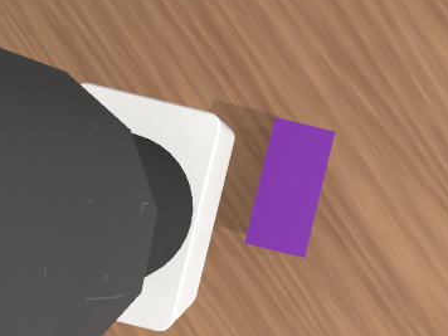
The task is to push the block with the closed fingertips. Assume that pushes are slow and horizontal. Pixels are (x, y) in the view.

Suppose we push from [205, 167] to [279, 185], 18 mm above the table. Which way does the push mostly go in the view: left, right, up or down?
right

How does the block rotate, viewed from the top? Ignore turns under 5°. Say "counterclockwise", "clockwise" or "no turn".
no turn
